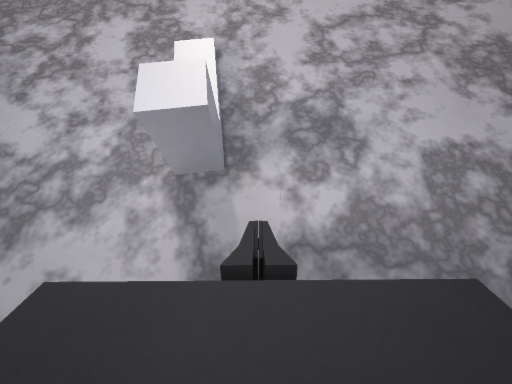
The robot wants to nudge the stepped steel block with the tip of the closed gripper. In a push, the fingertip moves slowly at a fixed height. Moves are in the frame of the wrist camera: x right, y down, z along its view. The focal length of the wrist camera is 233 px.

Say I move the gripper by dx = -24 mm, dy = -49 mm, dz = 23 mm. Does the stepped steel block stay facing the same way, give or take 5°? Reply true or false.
true

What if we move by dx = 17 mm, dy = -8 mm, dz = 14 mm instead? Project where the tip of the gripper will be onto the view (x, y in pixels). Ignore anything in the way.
[287, 212]

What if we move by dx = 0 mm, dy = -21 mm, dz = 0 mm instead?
[258, 191]

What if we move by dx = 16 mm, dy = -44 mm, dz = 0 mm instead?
[287, 148]

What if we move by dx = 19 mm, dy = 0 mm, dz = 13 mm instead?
[290, 227]
